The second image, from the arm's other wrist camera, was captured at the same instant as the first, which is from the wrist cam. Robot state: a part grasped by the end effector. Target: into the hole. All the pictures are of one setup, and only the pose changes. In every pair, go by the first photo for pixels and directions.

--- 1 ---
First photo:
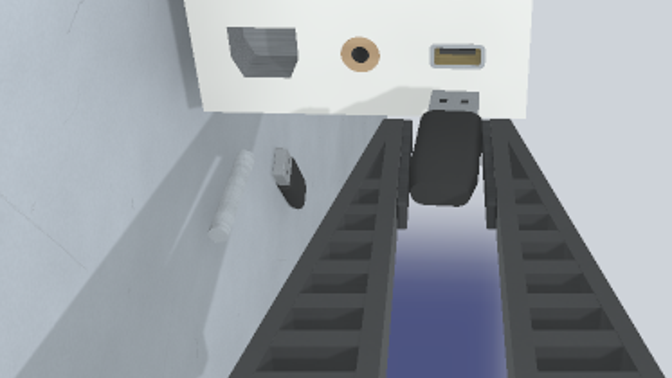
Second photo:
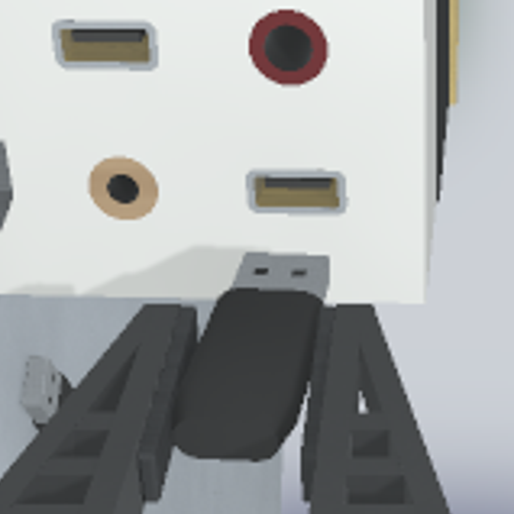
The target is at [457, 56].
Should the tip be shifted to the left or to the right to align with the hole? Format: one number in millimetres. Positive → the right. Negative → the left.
-0.4
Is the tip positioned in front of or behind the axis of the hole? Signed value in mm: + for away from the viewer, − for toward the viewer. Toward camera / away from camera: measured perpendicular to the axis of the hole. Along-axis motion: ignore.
5.7
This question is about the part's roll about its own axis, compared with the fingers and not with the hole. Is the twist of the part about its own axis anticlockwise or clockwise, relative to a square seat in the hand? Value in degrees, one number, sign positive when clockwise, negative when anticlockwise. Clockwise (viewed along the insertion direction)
0
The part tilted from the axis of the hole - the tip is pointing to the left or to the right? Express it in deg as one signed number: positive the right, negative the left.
2
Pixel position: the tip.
[455, 98]
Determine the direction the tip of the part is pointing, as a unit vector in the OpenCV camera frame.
[0.09, -0.52, 0.85]
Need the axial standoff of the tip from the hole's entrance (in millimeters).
12.3 mm

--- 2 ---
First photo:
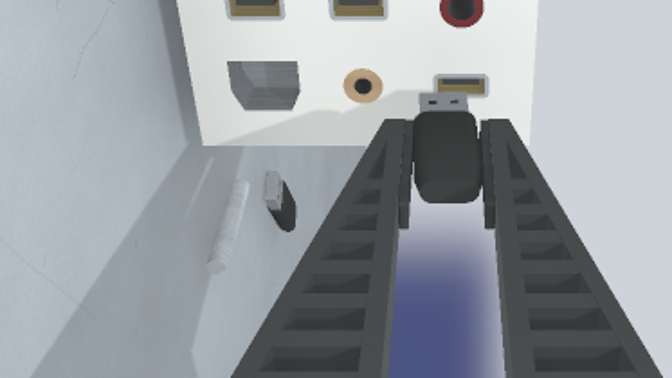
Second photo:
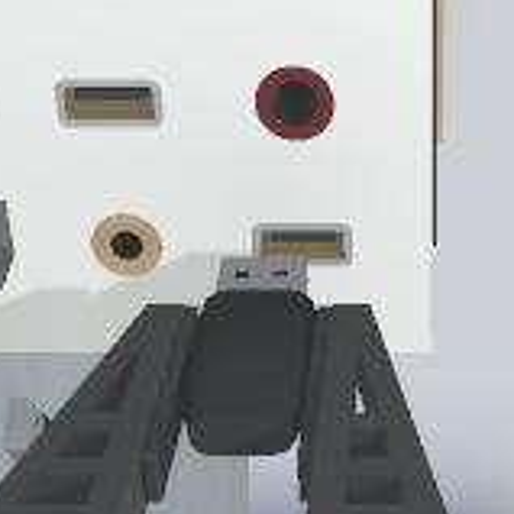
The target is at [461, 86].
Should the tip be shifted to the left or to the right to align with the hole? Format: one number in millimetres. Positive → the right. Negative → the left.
4.7
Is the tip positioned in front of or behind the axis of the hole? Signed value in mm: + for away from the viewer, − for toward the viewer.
-0.1
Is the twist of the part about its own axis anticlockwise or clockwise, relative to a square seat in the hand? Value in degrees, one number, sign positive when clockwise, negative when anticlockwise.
0
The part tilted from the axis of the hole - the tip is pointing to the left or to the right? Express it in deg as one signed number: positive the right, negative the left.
-2
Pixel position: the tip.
[442, 99]
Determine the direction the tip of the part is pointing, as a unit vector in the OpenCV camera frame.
[-0.04, -0.50, 0.87]
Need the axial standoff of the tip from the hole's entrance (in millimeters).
7.3 mm

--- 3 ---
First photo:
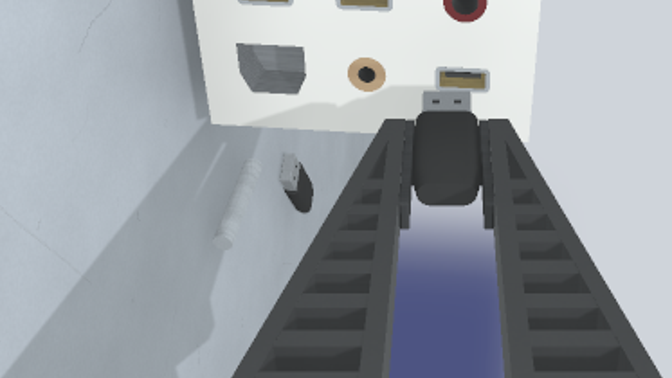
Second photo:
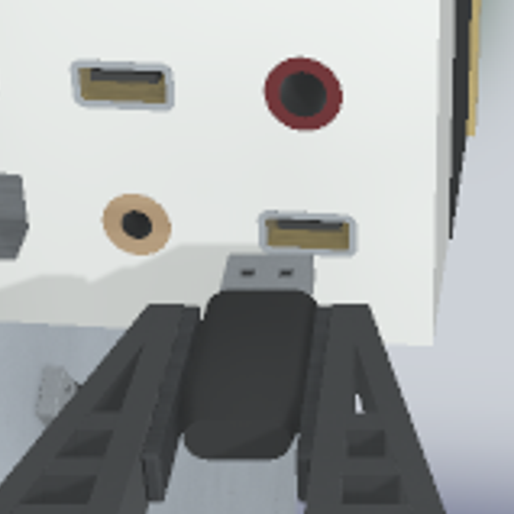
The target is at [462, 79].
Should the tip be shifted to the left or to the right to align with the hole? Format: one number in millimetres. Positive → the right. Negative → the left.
3.4
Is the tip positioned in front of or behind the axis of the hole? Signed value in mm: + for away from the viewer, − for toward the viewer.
-0.1
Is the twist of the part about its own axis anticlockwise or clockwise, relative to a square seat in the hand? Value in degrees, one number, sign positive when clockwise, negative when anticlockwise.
0
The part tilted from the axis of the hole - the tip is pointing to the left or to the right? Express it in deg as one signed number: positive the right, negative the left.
-4
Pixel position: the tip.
[446, 98]
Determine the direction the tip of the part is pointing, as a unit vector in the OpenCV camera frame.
[0.00, -0.52, 0.85]
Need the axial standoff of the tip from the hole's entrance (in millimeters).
11.1 mm

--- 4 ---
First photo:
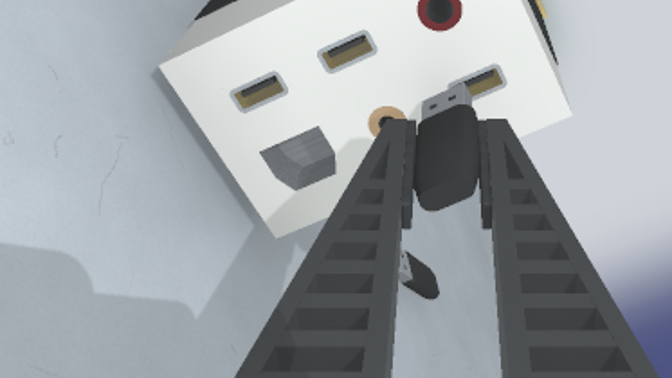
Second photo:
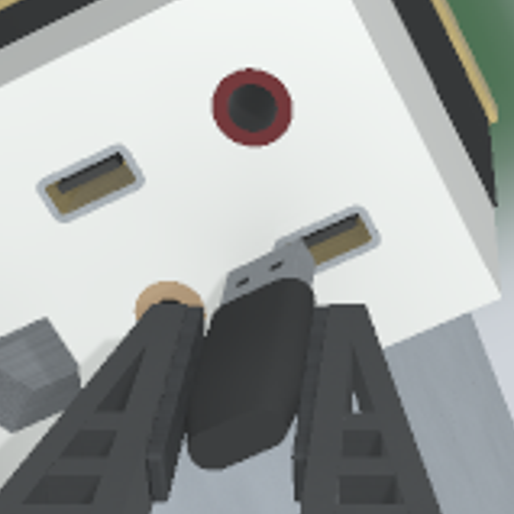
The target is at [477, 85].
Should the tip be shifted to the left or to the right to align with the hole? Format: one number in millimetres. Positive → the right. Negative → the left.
7.9
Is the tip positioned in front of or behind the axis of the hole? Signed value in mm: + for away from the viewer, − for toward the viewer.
2.3
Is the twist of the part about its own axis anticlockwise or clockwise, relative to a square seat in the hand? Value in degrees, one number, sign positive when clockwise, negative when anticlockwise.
-27
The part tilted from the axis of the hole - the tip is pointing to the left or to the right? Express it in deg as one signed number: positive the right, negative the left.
0
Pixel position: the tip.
[446, 98]
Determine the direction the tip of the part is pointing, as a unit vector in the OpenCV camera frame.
[0.00, -0.52, 0.85]
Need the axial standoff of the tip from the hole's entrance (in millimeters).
2.1 mm

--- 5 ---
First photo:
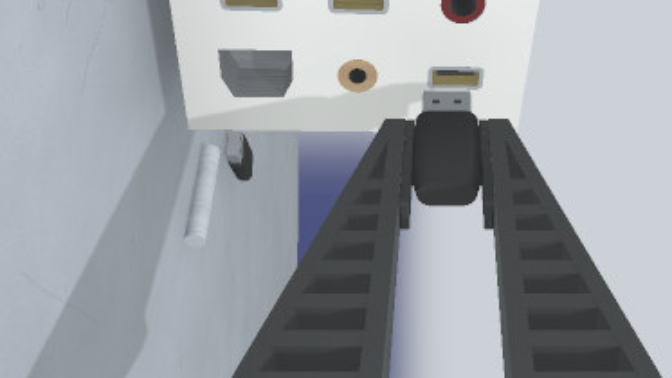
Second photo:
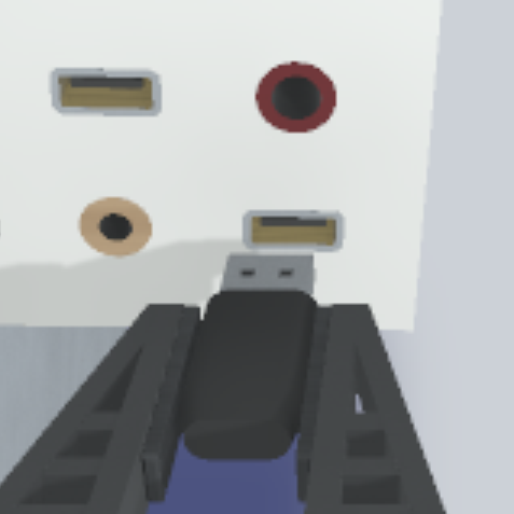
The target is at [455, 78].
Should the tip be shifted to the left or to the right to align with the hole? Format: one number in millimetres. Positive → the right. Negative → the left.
3.0
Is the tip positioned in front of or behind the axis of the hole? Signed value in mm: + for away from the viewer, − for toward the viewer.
-0.6
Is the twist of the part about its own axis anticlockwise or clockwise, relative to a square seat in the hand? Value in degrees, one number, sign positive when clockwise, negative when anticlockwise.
0
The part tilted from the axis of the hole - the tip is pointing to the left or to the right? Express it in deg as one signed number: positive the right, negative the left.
4
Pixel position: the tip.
[446, 98]
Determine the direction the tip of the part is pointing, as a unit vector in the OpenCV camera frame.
[0.00, -0.52, 0.85]
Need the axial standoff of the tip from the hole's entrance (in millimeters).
9.2 mm

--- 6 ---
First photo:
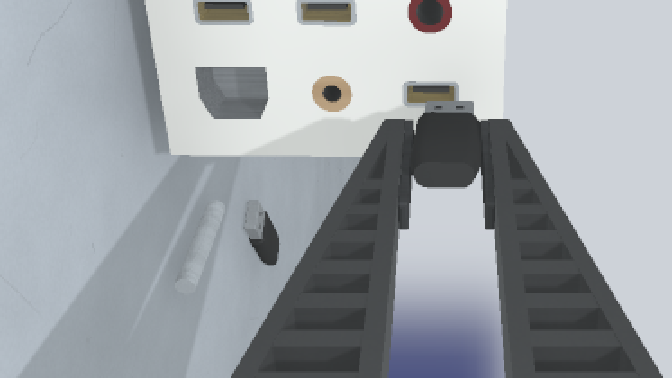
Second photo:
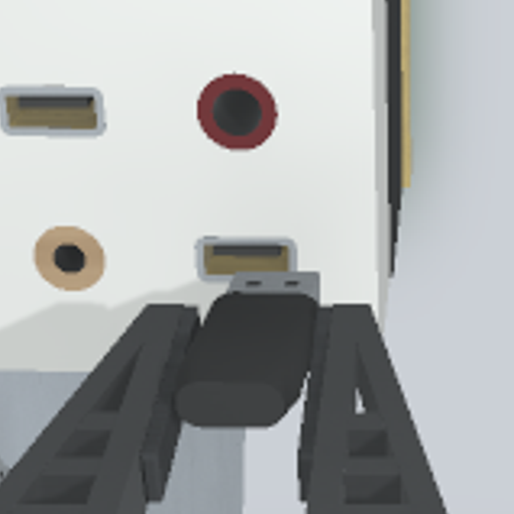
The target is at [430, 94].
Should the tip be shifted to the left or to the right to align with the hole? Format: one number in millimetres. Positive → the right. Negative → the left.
-5.1
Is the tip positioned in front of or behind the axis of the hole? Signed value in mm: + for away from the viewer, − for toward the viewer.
1.9
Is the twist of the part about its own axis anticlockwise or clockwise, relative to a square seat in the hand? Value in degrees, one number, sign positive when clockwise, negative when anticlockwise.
0
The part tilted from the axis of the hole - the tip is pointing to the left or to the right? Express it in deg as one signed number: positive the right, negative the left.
1
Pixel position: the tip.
[449, 108]
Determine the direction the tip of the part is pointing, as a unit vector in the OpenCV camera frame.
[0.03, -0.36, 0.93]
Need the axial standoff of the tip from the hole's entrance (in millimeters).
4.2 mm
